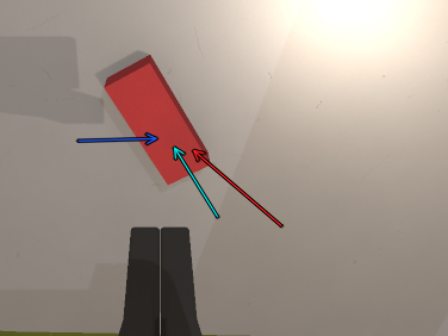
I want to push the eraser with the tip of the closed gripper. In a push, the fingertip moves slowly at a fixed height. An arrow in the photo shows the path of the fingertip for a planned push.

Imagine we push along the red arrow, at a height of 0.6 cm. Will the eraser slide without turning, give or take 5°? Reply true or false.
true
